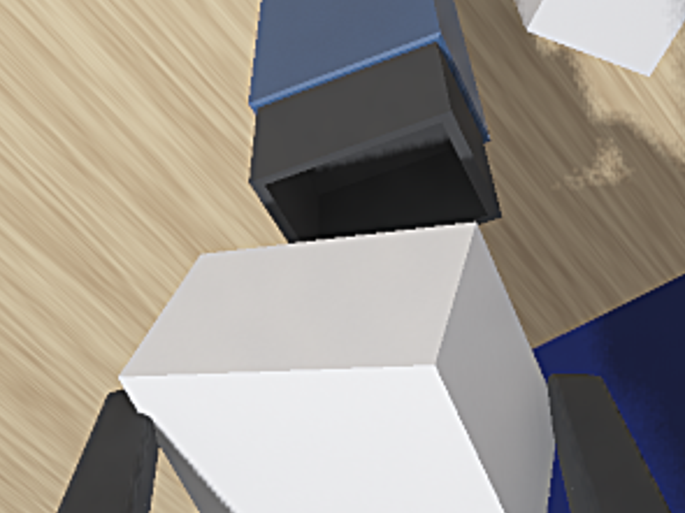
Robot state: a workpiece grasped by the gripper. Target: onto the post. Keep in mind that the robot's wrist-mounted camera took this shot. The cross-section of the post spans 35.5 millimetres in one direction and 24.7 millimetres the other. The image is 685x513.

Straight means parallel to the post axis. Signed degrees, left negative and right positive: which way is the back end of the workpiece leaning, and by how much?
-20°
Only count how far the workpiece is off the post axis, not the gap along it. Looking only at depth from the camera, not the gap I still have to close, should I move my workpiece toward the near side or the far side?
Toward the far side.
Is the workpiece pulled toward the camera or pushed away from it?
pulled
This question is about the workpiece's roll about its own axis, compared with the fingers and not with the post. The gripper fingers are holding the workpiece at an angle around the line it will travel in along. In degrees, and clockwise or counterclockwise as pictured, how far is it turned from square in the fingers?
22 degrees, counterclockwise
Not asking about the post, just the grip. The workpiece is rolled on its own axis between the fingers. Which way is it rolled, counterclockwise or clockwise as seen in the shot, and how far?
Counterclockwise, 22°
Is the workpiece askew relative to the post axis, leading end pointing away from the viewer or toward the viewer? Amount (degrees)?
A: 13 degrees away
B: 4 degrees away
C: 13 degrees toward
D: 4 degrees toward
B
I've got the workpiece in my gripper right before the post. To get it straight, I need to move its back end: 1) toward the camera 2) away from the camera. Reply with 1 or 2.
2
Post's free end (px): (377, 200)
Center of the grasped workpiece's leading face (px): (372, 328)
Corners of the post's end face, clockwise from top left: (248, 182), (451, 110), (502, 217), (311, 279)
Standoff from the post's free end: 30.1 mm
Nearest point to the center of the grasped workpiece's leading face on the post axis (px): (389, 359)
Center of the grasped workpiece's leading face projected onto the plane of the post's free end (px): (363, 171)
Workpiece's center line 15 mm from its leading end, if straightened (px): (378, 437)
